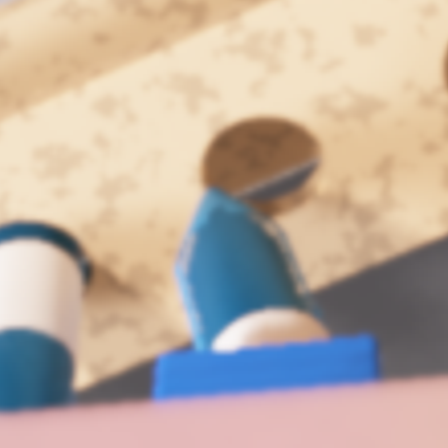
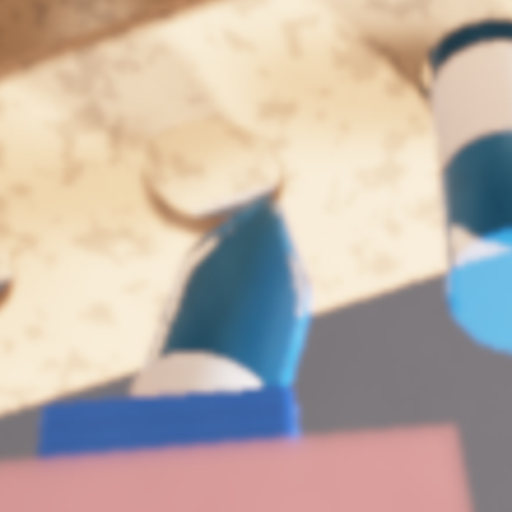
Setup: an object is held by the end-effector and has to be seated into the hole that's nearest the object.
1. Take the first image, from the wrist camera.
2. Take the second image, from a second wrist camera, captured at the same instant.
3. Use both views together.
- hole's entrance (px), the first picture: (263,169)
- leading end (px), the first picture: (212,199)
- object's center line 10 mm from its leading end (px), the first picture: (238,276)
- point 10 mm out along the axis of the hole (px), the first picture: (271,246)
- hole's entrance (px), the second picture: (210,181)
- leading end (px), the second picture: (269,210)
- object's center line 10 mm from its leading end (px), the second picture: (239,304)
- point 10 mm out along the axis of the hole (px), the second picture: (202,270)
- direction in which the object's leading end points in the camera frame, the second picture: [0.24, -0.42, 0.88]
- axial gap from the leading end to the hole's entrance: 3.4 mm
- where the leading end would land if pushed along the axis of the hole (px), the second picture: (270,180)
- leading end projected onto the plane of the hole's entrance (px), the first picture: (211,174)
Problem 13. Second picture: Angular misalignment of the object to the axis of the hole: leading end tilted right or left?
right
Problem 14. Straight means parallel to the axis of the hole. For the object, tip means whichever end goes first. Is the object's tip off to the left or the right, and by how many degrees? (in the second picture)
The right, 10°
